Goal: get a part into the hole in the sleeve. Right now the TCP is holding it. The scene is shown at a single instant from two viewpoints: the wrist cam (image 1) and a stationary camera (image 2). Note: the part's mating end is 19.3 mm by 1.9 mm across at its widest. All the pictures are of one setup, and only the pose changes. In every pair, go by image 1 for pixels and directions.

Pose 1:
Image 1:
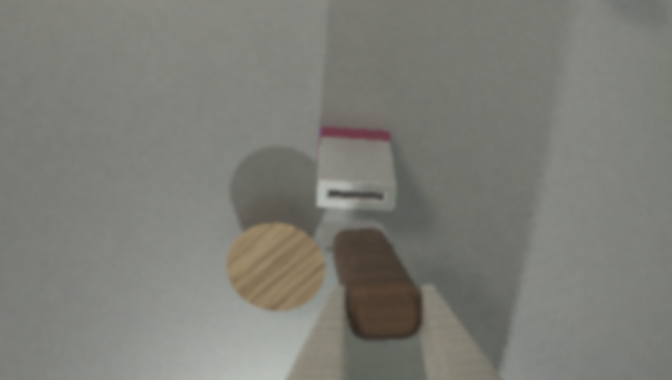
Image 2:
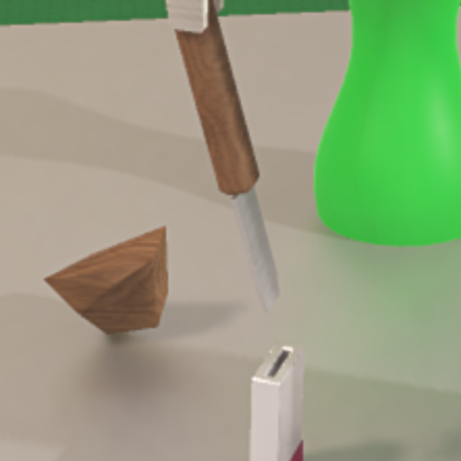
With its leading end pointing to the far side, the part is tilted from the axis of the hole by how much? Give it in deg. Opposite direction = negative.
+17
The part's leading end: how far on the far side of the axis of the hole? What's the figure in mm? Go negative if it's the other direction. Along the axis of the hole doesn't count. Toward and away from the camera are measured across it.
-2.3
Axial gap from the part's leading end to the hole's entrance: 25.0 mm

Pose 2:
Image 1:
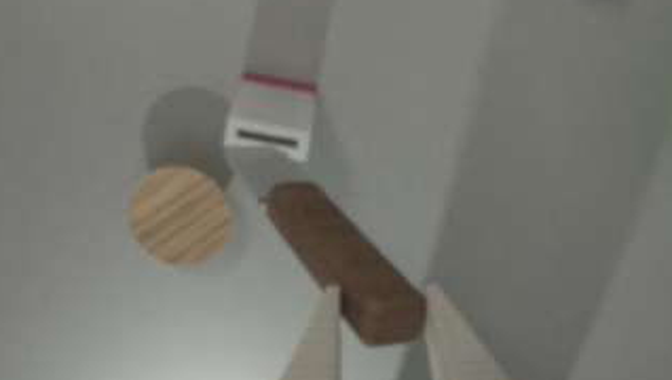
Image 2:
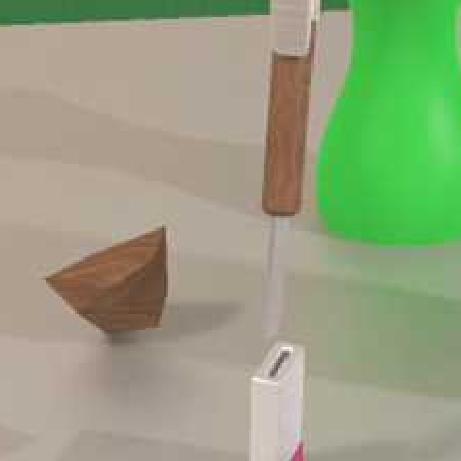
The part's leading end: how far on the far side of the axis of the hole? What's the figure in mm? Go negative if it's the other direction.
-1.0
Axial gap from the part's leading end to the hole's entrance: 12.9 mm

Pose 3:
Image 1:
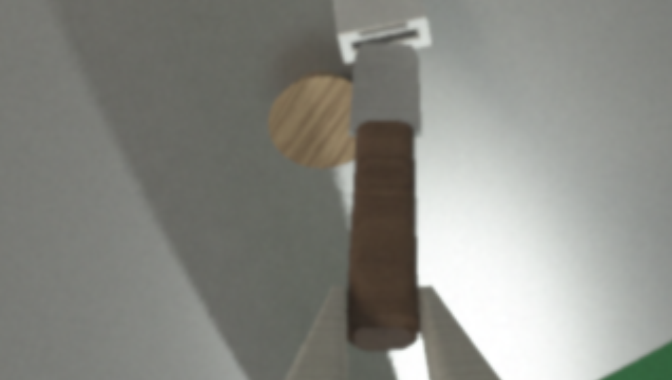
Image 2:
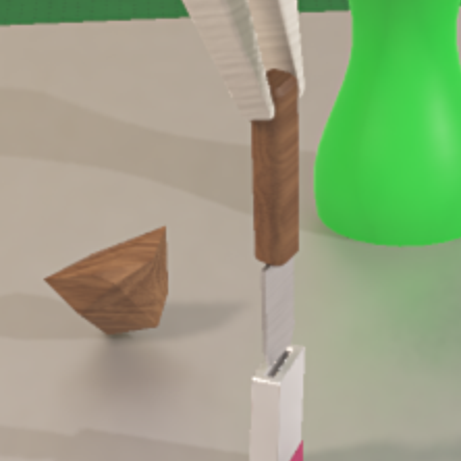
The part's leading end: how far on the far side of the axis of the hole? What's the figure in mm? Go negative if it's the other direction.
0.0
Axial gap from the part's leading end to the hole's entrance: 2.5 mm

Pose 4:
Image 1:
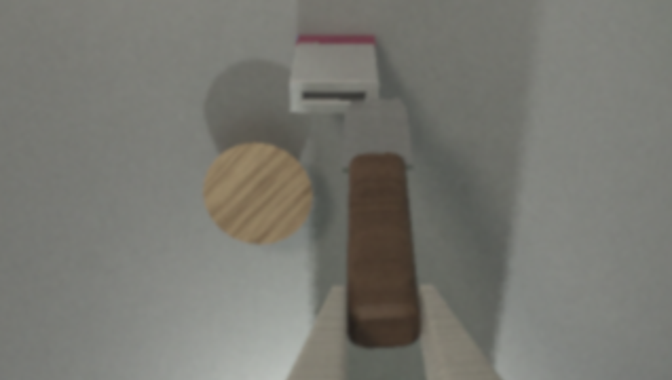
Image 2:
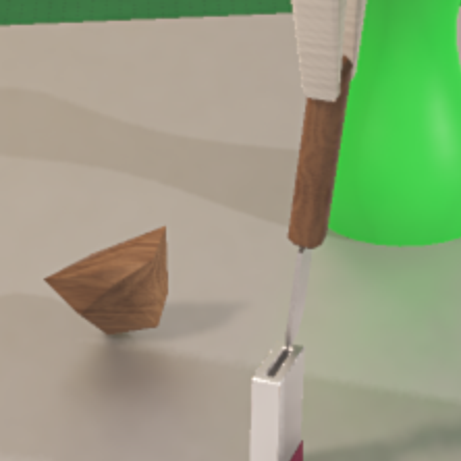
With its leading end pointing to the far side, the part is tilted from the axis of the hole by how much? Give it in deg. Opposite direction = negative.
-6
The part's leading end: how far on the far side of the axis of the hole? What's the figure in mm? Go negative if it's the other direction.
+1.2
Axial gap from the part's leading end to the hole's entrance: 1.5 mm

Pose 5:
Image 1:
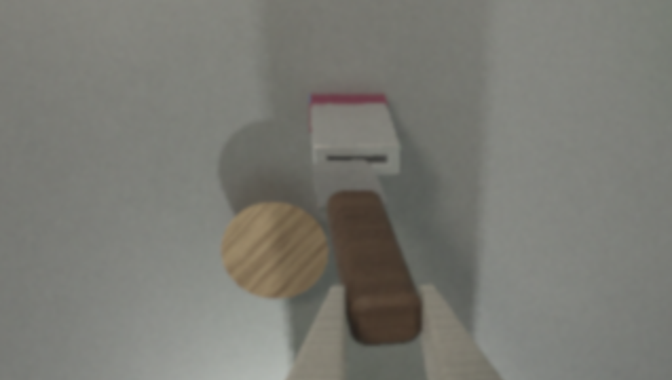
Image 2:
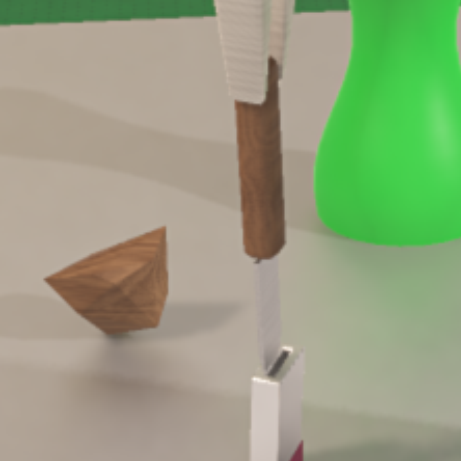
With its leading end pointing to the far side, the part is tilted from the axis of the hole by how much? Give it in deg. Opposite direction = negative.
+5
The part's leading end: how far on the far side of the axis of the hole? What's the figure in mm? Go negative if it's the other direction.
-1.9
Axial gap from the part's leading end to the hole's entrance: 2.7 mm
